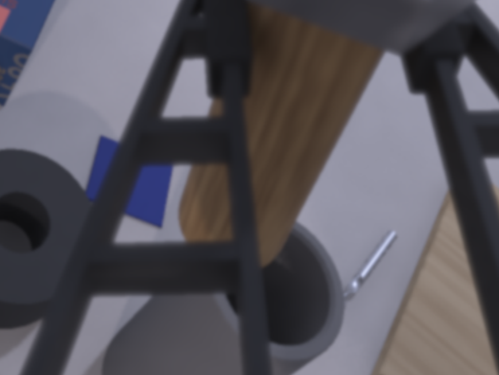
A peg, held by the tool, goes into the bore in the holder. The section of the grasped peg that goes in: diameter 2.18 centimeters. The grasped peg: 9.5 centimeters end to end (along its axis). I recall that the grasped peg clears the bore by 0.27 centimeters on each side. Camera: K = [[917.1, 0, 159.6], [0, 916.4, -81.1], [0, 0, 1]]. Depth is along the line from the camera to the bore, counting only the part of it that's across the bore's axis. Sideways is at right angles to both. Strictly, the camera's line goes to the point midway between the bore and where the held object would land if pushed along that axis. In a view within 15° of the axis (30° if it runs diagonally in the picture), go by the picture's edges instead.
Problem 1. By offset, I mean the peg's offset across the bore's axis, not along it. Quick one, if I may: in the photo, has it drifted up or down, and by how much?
Up, 14.7 mm

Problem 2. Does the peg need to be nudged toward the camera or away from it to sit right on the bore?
Away from it

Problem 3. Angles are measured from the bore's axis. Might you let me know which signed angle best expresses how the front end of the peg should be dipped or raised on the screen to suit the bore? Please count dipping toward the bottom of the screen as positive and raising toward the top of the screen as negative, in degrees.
-9°

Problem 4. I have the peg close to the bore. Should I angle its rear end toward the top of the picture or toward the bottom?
Bottom

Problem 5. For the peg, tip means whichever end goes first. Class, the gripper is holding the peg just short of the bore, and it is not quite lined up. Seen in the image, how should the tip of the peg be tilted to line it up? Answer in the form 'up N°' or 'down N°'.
up 9°

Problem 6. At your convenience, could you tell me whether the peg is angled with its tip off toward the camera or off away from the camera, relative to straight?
Away

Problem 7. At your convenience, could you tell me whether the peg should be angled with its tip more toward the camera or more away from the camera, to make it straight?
Toward
